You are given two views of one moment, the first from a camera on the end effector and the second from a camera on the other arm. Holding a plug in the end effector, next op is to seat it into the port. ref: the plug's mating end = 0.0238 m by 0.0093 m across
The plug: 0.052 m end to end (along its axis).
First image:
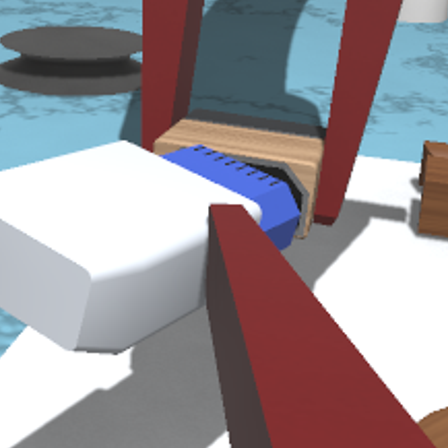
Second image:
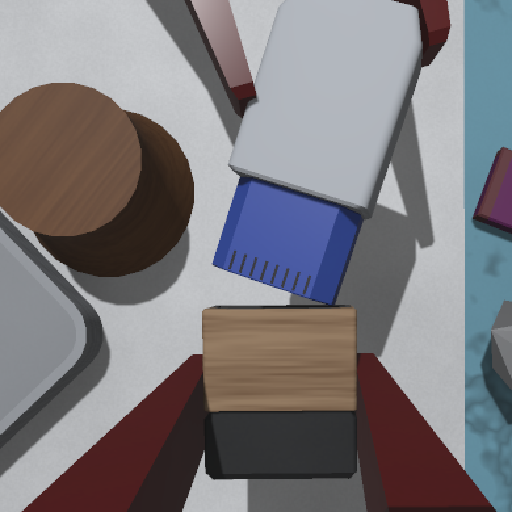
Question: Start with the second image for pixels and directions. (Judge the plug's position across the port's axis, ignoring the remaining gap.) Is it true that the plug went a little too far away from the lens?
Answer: No
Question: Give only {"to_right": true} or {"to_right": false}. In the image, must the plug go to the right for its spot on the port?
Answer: {"to_right": true}
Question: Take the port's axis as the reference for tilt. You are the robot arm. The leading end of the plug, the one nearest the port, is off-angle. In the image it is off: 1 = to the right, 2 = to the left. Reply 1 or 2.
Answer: 2
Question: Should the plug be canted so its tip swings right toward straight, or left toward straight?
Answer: Right
